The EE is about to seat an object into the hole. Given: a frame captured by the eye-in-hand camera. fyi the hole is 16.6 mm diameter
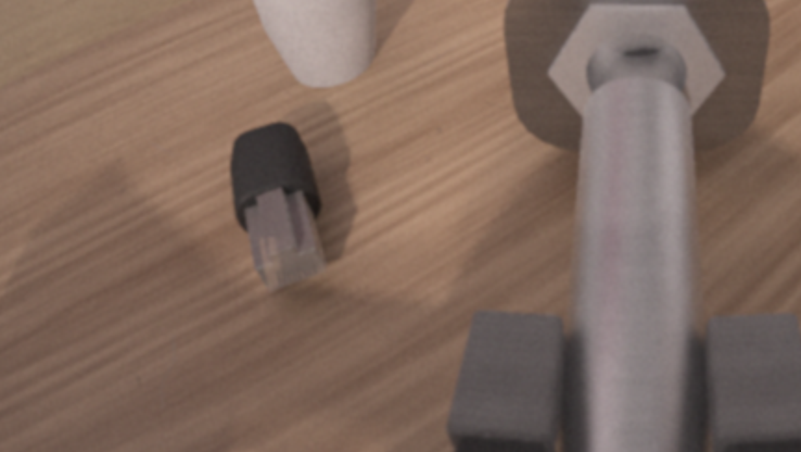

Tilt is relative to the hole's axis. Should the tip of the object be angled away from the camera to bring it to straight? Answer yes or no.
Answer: yes

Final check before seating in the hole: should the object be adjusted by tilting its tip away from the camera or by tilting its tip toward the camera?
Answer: It should be adjusted by tilting its tip 6° away from the camera.

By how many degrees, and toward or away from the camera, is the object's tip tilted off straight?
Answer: 6 degrees, toward the camera.
